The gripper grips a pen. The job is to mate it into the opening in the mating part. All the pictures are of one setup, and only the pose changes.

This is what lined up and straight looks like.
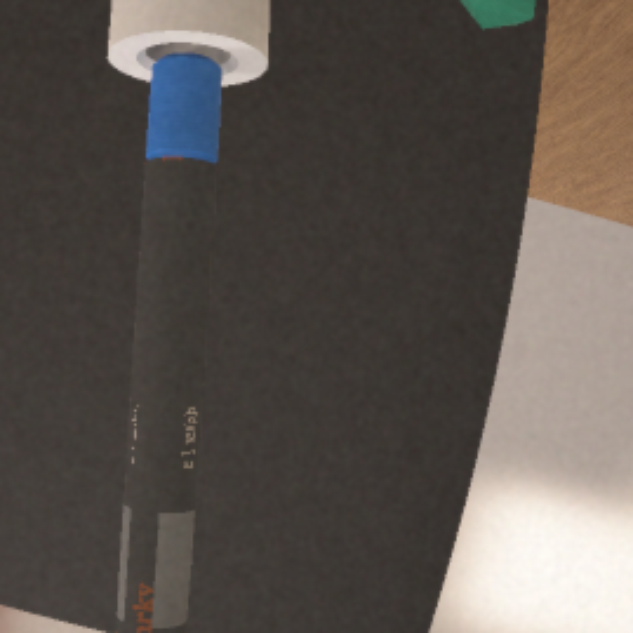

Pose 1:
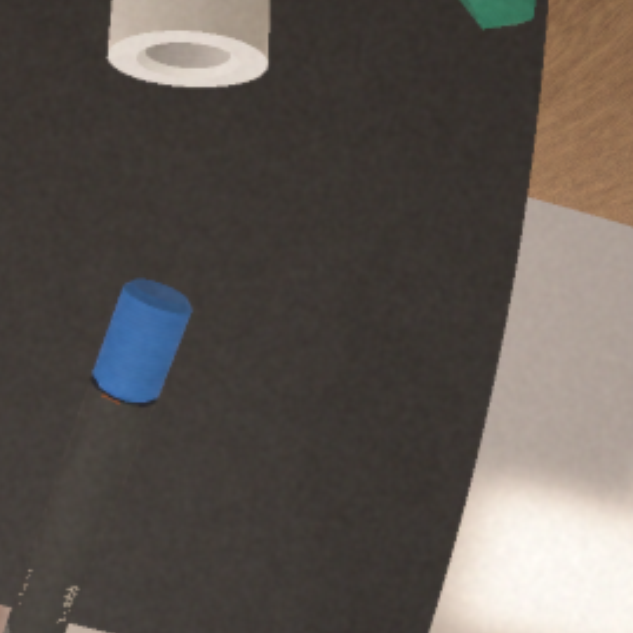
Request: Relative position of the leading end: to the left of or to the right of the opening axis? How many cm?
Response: 0.17 cm left
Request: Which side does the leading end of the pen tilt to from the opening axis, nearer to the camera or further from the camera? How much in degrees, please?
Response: 19.4° nearer
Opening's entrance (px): (187, 61)
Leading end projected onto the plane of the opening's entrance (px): (175, 59)
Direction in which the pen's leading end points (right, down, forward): [0.34, -0.88, -0.34]

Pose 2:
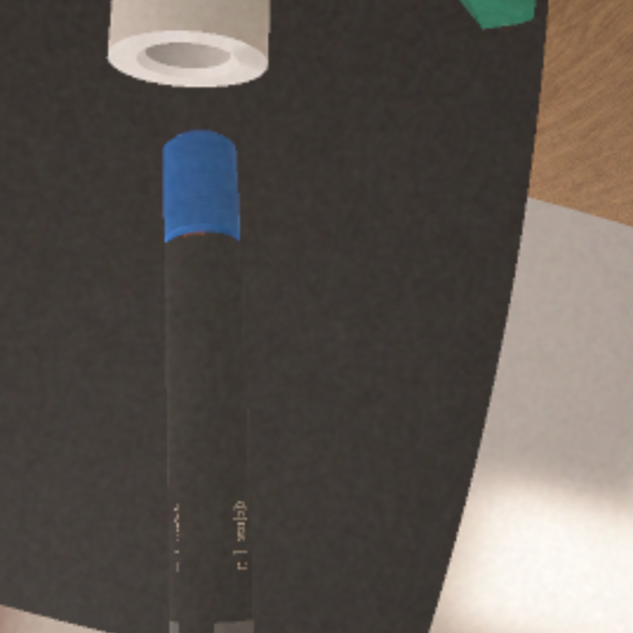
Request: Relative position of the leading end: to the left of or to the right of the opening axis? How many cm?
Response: 0.22 cm right
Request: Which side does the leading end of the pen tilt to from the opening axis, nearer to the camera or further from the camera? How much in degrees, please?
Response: 14.9° further
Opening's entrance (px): (187, 61)
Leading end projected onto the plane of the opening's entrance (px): (203, 59)
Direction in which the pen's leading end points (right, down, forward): [-0.01, -0.97, 0.24]

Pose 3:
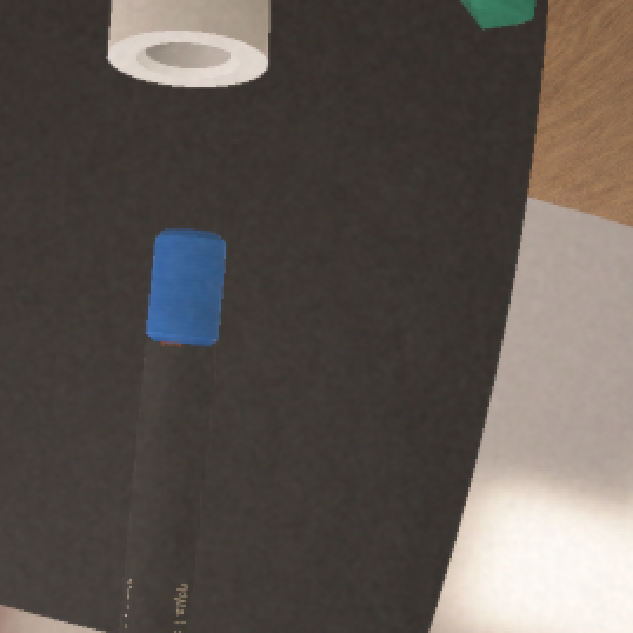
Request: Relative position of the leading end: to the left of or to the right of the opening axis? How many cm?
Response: 0.19 cm right
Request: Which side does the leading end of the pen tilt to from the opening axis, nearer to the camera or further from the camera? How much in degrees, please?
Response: 0.2° nearer
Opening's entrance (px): (187, 61)
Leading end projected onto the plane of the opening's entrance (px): (201, 66)
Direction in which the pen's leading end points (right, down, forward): [0.09, -1.00, -0.02]
